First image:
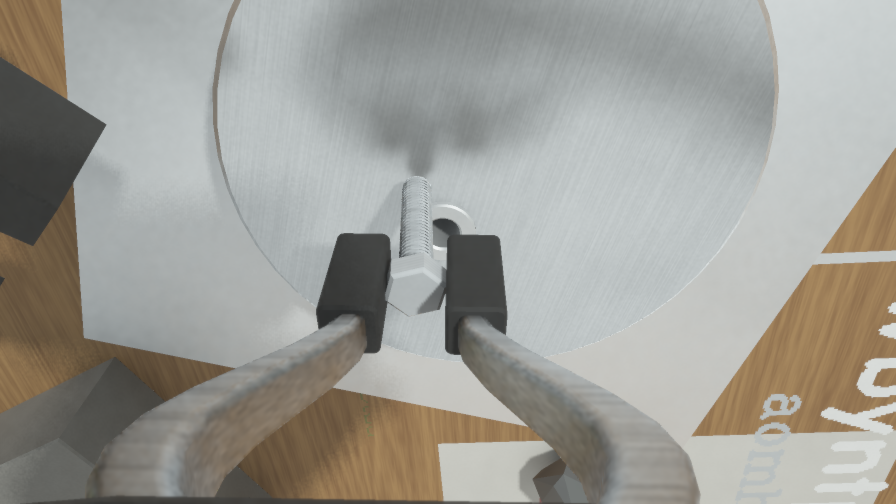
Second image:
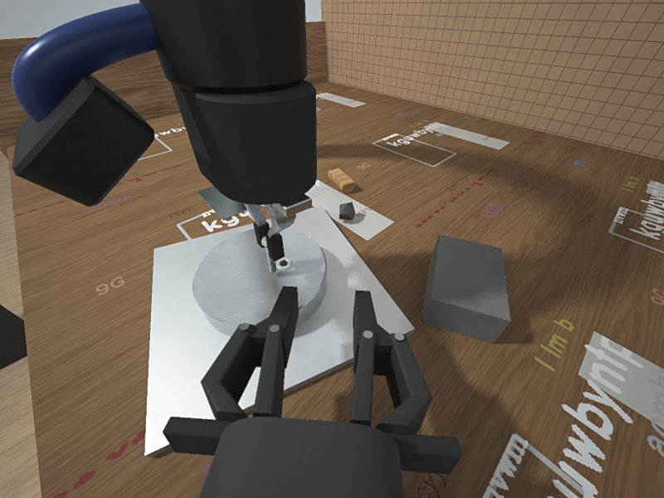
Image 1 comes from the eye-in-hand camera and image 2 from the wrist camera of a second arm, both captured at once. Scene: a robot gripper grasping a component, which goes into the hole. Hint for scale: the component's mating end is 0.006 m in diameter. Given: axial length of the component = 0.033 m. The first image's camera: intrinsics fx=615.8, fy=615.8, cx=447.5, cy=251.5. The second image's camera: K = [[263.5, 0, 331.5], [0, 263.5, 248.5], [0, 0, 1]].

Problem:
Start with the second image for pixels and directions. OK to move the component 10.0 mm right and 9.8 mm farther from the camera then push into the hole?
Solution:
Not yet. Tilt the component's tail end 3° left and 4° closer to the camera, pivoting on its tip. Then make that move, and push it straight in.
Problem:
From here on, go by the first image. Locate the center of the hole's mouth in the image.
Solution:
[442, 234]
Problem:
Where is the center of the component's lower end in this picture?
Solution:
[417, 188]
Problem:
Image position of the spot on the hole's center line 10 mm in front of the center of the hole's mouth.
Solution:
[441, 259]
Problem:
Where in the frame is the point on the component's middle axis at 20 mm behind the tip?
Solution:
[416, 247]
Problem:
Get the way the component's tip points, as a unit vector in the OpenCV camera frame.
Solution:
[-0.03, -0.60, 0.80]
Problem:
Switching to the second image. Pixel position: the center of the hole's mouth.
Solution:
[283, 262]
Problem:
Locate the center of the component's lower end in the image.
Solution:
[273, 270]
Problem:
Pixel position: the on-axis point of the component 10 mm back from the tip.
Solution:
[271, 261]
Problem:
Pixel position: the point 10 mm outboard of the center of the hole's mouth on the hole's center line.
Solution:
[282, 254]
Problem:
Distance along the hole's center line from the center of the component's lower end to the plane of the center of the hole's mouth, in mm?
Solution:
3.7 mm
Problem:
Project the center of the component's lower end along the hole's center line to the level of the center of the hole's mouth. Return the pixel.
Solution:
[273, 273]
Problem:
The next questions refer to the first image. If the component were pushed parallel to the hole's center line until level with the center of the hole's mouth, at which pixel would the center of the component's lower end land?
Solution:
[418, 180]
